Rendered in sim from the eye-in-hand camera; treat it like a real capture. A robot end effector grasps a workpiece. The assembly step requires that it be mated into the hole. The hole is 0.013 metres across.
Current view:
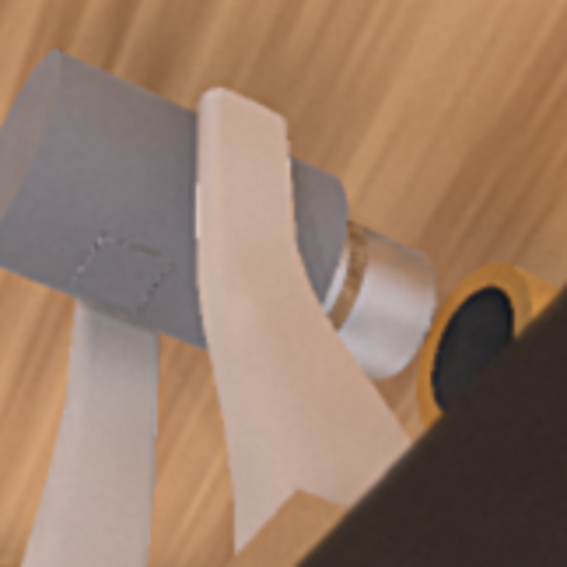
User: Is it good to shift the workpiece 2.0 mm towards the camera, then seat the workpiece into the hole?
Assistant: Yes. It's already straight, so go ahead.
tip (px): (399, 317)
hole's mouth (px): (471, 350)
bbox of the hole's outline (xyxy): [431, 285, 514, 417]
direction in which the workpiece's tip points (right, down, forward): [0.87, 0.40, 0.29]
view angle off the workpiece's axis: 62.7 degrees
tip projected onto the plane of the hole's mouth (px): (462, 344)
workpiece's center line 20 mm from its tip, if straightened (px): (214, 237)
